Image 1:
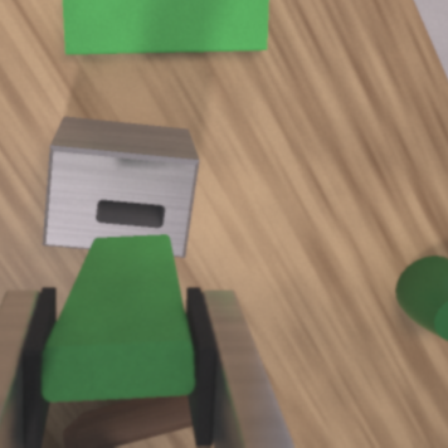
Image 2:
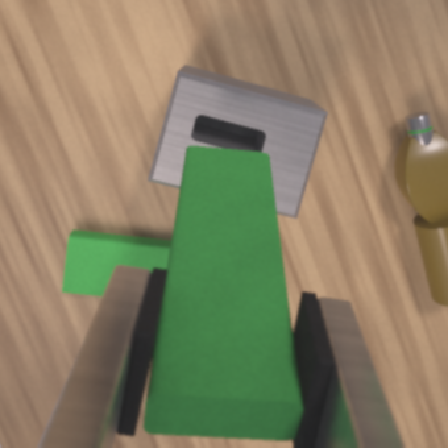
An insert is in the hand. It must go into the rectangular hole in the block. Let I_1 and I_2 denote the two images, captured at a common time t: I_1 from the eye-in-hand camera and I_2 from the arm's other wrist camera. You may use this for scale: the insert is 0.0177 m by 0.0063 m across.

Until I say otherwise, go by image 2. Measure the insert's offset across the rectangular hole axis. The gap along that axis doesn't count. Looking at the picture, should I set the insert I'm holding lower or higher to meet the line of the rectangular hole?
higher
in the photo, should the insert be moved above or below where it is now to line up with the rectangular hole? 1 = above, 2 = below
1
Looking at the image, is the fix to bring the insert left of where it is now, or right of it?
The fix is to bring it right.
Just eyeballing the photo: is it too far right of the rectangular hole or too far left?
It's too far left.
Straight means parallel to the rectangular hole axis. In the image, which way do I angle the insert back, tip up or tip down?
Tip down
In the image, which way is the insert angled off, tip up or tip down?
Tip up
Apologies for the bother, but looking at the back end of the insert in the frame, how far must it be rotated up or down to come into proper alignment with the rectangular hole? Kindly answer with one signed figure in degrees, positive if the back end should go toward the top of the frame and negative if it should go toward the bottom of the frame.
+16°
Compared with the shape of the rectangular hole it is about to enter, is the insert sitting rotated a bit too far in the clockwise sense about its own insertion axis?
No
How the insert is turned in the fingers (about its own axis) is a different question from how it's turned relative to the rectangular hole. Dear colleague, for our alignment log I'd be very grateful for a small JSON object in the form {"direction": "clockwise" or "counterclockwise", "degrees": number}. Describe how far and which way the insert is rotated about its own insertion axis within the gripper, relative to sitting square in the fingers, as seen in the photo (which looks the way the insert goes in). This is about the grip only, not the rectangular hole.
{"direction": "counterclockwise", "degrees": 4}
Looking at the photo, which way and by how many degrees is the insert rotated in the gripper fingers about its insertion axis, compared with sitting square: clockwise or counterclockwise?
counterclockwise, 4°
